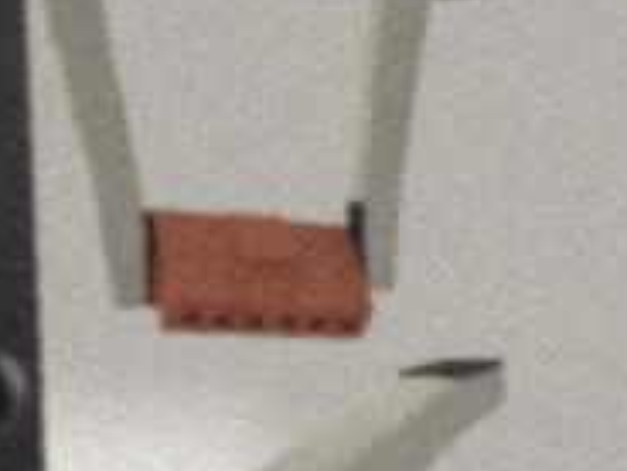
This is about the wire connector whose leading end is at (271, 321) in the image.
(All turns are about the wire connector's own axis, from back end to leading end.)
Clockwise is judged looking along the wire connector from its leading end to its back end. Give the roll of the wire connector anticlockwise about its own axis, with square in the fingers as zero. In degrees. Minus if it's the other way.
-9
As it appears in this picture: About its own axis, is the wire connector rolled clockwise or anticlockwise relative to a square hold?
Clockwise
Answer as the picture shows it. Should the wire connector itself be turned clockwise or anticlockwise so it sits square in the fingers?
Anticlockwise
